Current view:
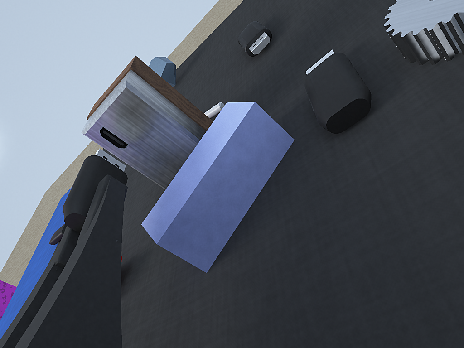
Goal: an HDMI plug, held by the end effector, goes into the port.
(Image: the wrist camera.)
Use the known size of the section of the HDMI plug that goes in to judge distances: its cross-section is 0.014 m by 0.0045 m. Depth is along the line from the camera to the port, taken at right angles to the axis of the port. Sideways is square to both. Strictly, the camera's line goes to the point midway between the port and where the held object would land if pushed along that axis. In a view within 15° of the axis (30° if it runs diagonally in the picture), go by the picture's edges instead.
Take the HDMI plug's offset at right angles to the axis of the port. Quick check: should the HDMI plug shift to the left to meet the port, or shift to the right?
It should shift to the left.

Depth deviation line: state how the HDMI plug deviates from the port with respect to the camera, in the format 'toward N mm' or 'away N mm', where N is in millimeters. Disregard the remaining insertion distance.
away 3.3 mm

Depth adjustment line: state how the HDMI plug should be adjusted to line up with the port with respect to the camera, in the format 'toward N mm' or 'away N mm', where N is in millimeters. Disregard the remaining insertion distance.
toward 3.3 mm
